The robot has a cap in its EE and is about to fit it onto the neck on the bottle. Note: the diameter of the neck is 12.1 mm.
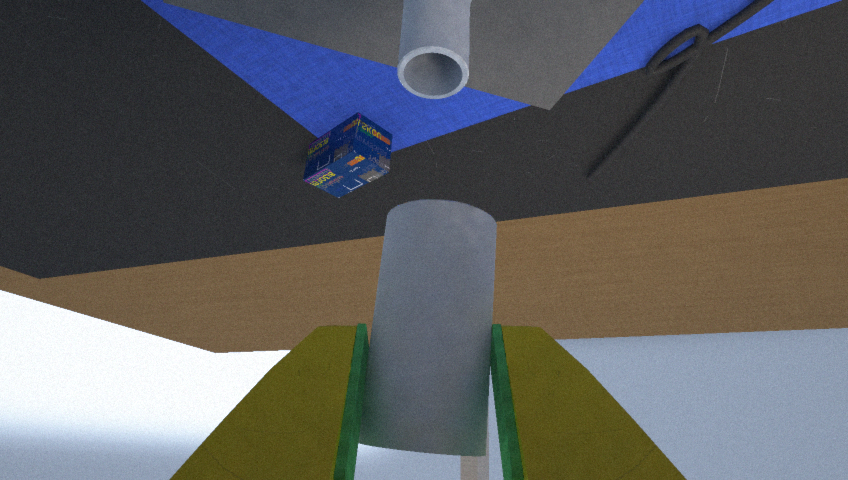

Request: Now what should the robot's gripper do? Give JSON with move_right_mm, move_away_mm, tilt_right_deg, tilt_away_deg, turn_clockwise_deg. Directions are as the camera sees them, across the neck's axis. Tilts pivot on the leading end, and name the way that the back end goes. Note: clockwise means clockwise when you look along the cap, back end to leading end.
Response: {"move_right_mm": -2.5, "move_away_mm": -4.2, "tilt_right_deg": 3, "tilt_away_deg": -5, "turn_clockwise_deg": 0}
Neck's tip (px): (433, 75)
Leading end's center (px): (441, 222)
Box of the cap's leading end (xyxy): [387, 198, 496, 241]
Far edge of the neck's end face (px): (432, 99)
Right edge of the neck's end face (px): (468, 76)
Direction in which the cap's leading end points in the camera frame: [0.09, -0.93, 0.36]
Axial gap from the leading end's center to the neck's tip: 25.5 mm
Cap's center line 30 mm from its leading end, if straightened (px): (433, 432)
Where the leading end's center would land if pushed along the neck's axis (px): (446, 93)
